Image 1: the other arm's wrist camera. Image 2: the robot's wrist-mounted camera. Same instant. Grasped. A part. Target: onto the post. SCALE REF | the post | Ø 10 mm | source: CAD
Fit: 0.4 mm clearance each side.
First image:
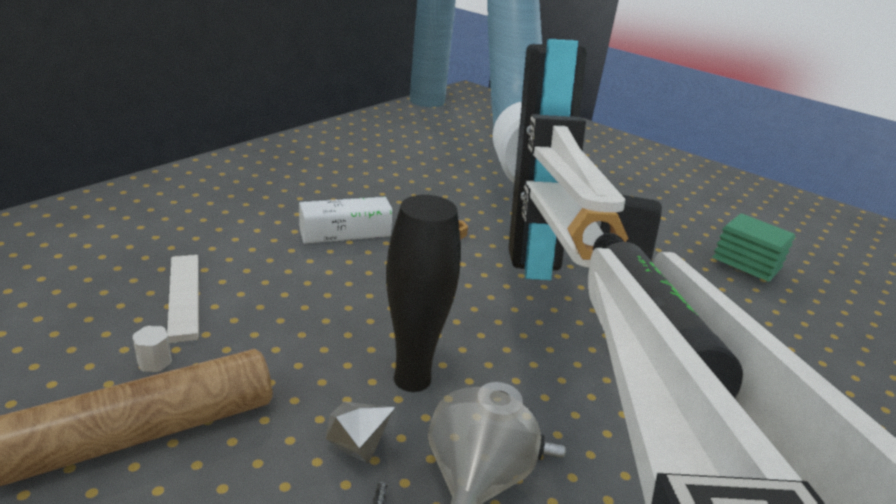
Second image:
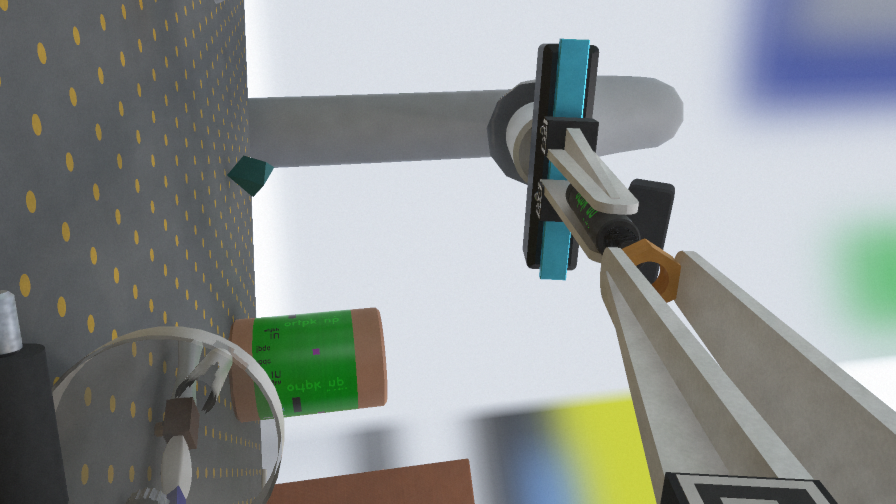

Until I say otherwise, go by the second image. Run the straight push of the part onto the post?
Yes. It's lined up and straight, so guide it straight on.
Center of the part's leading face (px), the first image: [599, 237]
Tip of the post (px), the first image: [608, 247]
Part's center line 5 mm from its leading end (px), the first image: [596, 232]
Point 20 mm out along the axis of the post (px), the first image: [595, 229]
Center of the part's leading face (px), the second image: [639, 270]
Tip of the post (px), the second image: [630, 256]
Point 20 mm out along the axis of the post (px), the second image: [649, 280]
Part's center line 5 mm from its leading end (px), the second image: [644, 276]
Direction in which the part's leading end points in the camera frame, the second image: [0.03, -0.31, 0.95]
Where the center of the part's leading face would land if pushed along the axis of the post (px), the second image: [630, 257]
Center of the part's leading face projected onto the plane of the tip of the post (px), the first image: [607, 247]
